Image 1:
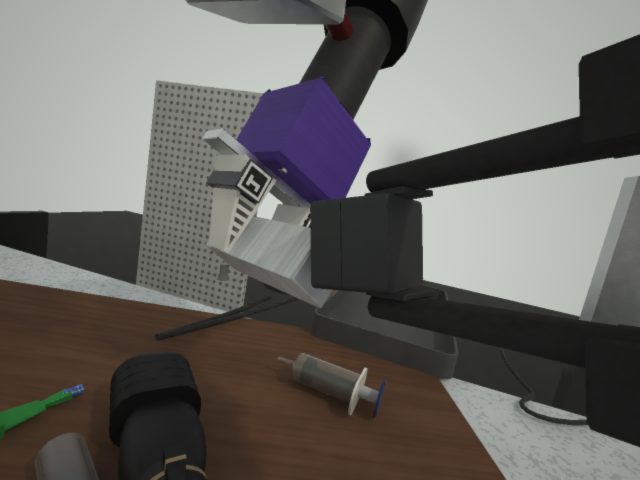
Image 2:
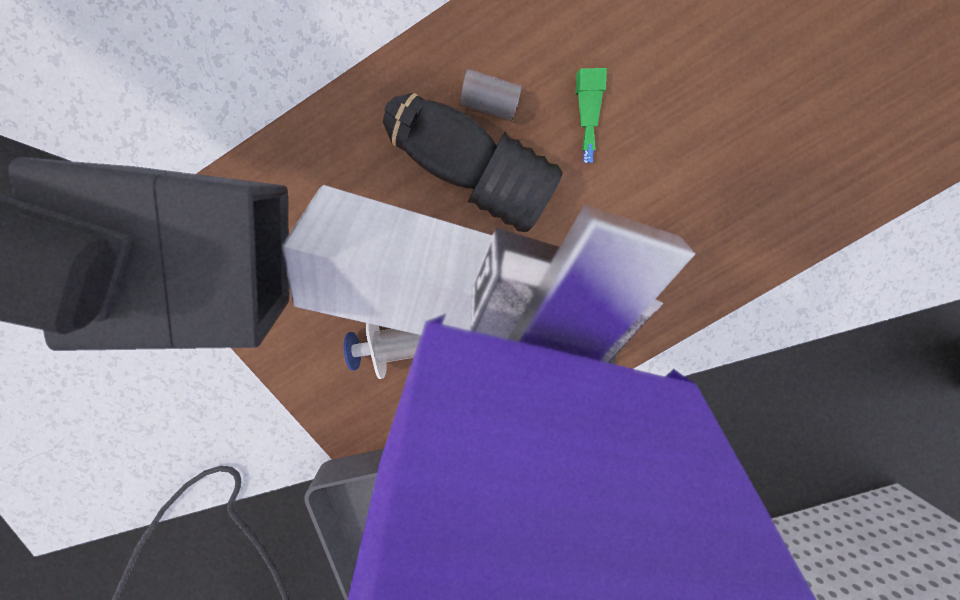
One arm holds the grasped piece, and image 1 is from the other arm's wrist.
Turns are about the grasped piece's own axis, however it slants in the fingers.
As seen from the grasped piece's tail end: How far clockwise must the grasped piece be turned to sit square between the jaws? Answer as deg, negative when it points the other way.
11
